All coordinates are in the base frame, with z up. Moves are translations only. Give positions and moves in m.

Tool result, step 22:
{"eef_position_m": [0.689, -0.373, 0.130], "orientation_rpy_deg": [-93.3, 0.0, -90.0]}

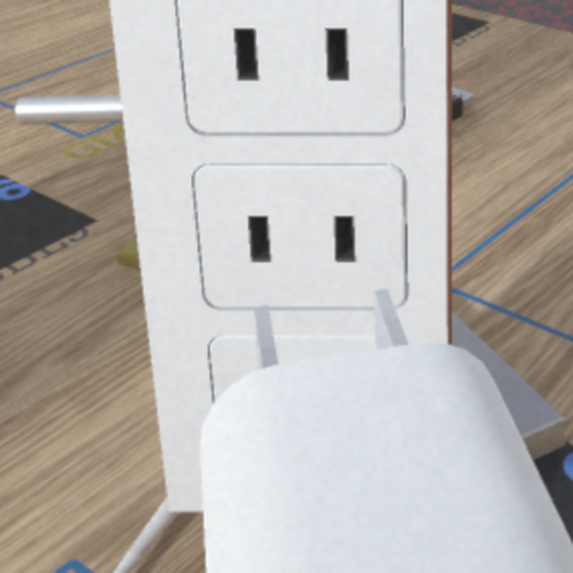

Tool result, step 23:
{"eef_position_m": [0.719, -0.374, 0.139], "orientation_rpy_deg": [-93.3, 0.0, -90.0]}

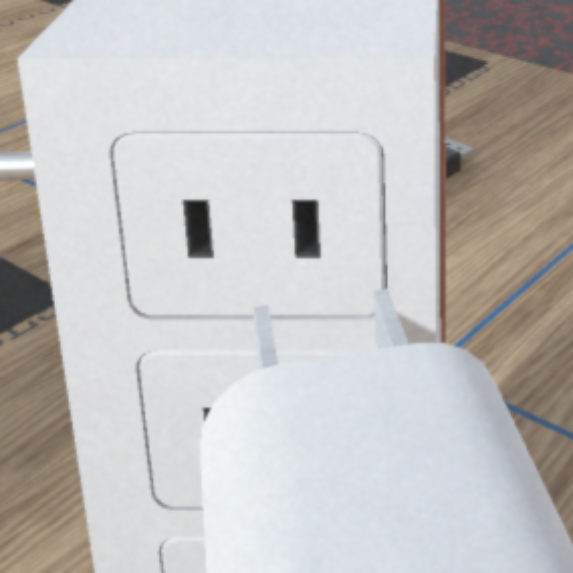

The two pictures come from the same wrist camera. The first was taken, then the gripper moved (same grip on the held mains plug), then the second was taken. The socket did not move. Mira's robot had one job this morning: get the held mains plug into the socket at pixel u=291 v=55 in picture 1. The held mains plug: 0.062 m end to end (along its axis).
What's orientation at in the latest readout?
[-93.3, 0.0, -90.0]
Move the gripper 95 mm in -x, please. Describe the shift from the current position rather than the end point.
[-0.095, 0.000, 0.000]
